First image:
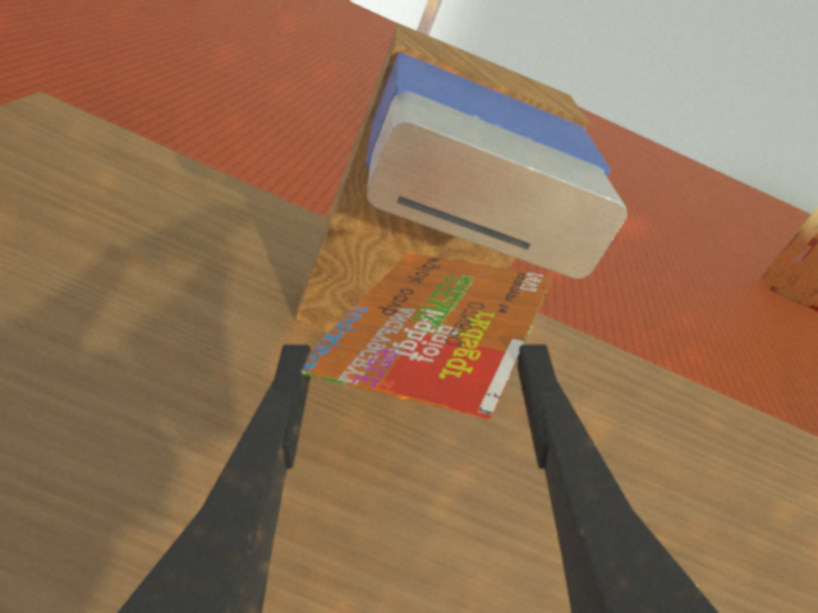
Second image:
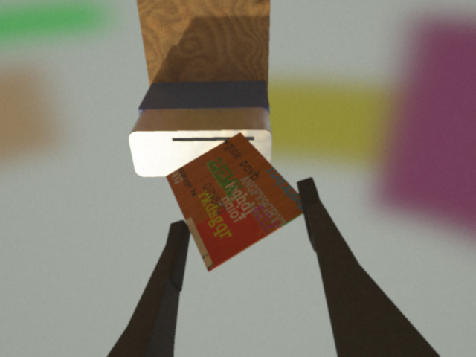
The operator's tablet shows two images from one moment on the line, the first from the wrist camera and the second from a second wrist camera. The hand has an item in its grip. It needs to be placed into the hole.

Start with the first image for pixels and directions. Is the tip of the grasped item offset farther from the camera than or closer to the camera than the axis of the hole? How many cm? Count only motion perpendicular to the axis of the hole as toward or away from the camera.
farther, 0.48 cm
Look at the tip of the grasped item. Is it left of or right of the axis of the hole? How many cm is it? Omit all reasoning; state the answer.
right, 0.22 cm
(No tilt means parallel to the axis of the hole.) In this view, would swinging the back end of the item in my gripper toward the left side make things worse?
Yes
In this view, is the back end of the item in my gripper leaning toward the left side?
Yes
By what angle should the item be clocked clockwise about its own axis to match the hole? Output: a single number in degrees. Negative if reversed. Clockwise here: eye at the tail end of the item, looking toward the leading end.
21.5
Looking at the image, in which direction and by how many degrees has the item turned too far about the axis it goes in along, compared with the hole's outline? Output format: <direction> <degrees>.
counterclockwise 21.5
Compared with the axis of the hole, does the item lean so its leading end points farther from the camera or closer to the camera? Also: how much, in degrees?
farther, 10.7°
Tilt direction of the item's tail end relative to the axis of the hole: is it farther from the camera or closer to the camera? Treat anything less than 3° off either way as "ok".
closer
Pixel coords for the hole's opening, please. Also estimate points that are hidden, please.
[465, 223]
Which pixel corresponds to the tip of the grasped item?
[477, 265]
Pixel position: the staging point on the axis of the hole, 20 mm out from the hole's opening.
[468, 248]
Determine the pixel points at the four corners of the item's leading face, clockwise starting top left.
[411, 253], [548, 275], [548, 278], [411, 255]
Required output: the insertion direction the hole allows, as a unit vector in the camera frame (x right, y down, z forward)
[0.00, -0.56, 0.83]
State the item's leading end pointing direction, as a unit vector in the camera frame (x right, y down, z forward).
[0.35, -0.43, 0.83]
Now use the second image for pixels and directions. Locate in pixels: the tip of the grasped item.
[203, 154]
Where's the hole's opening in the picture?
[213, 139]
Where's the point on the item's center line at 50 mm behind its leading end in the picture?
[232, 196]
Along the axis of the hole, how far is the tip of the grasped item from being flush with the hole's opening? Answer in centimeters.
2.46 cm
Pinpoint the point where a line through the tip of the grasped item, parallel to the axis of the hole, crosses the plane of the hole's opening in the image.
[206, 135]
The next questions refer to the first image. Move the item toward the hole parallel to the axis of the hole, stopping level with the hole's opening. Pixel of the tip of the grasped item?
[472, 233]
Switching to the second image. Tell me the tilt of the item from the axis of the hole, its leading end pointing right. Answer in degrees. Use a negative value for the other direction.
-21.0
